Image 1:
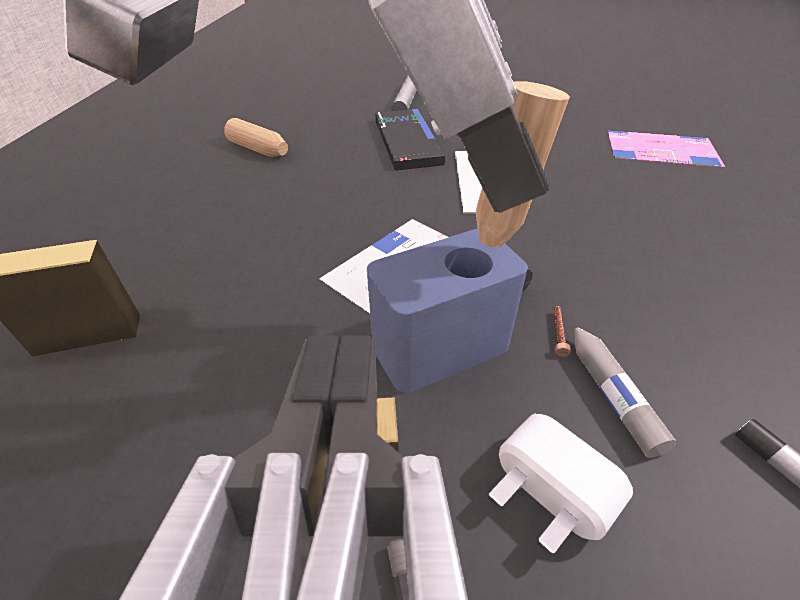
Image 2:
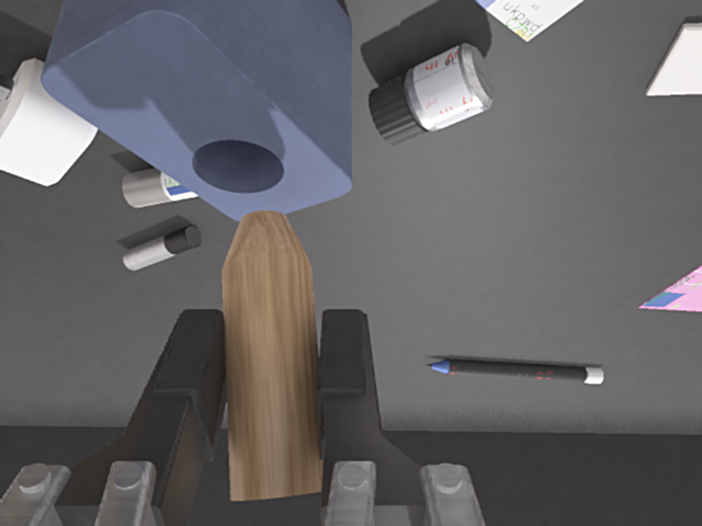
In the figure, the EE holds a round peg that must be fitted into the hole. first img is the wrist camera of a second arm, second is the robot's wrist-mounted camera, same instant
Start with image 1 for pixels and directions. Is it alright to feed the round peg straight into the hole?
No. Tilt the round peg's tail end 8 deg left and 7 deg closer to the camera, pivoting on its tip. Shift the round peg 9 mm left and 7 mm closer to the camera. Then push it straight in.
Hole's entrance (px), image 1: (468, 262)
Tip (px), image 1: (491, 240)
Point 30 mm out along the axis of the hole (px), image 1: (475, 204)
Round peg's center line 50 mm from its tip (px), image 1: (528, 127)
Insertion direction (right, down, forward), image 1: [0.01, 0.72, 0.69]
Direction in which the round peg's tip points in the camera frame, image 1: [-0.15, 0.77, 0.62]
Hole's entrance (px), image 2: (238, 168)
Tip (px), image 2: (263, 219)
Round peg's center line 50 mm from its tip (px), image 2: (277, 429)
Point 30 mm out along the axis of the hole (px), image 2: (226, 283)
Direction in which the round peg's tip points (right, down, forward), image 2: [-0.10, -0.95, 0.29]
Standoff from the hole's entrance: 8 mm
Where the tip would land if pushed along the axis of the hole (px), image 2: (266, 190)
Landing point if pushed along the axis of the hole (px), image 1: (489, 255)
